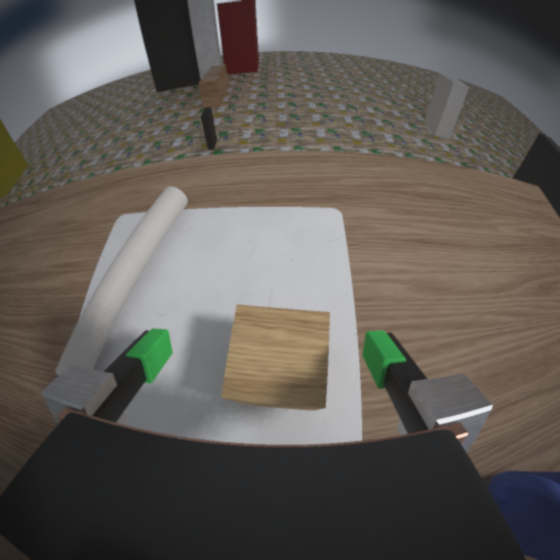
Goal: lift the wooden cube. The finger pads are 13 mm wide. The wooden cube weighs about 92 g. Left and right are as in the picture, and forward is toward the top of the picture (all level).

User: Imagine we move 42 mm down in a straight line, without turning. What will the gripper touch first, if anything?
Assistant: Nothing
